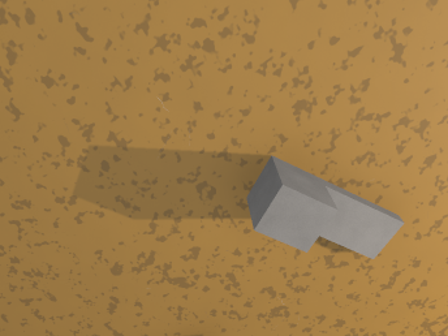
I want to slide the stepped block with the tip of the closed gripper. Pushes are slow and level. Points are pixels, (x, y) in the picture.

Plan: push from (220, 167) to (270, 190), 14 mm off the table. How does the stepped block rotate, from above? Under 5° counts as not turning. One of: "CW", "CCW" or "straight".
straight
